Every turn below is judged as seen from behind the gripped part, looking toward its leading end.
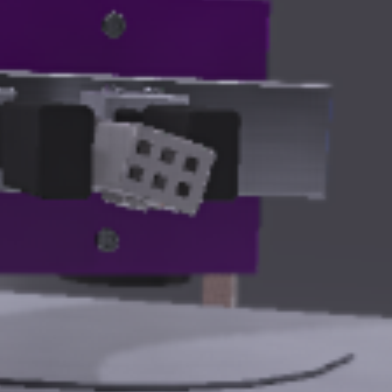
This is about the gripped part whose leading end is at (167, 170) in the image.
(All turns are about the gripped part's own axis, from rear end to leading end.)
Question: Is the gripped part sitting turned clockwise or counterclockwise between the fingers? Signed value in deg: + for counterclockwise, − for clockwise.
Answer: 16.9
